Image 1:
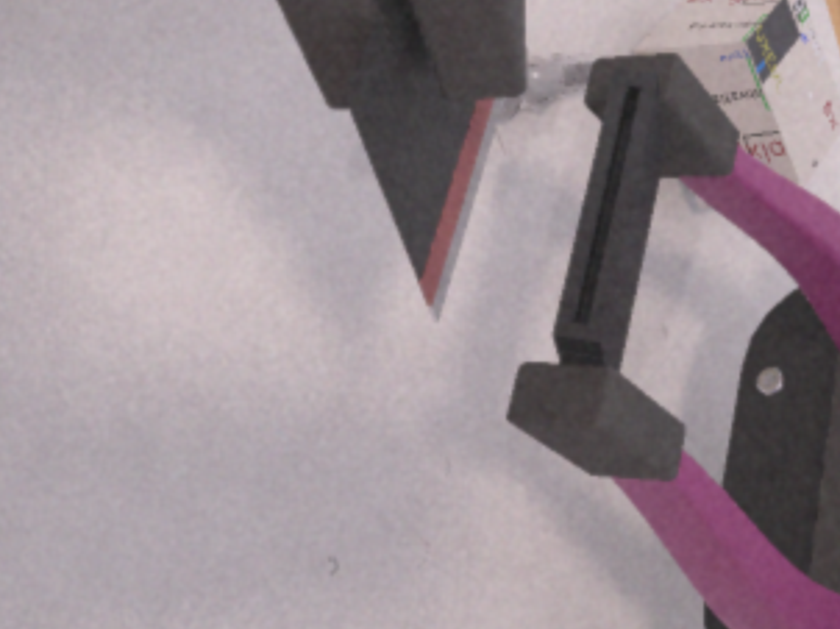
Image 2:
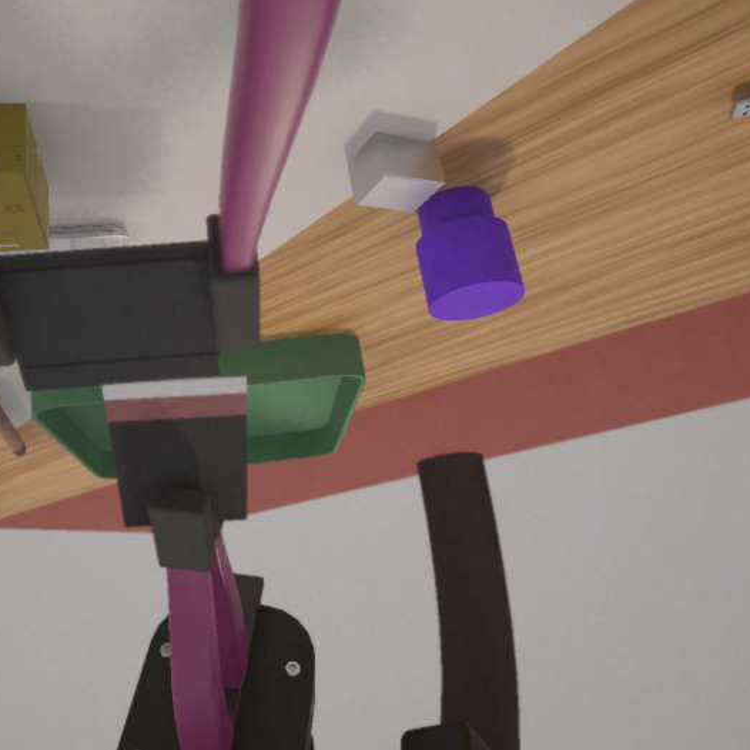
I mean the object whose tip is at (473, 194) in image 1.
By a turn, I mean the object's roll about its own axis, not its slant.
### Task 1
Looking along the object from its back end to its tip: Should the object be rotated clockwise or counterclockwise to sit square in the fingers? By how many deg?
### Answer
15 degrees counterclockwise
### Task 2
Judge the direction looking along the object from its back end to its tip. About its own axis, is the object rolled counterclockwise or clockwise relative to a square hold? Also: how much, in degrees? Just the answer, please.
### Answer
15 degrees clockwise
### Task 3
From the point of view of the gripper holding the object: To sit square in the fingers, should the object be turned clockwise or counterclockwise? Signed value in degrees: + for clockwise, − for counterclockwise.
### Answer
-15
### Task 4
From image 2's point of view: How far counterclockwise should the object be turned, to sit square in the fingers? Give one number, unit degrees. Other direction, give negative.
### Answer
-15
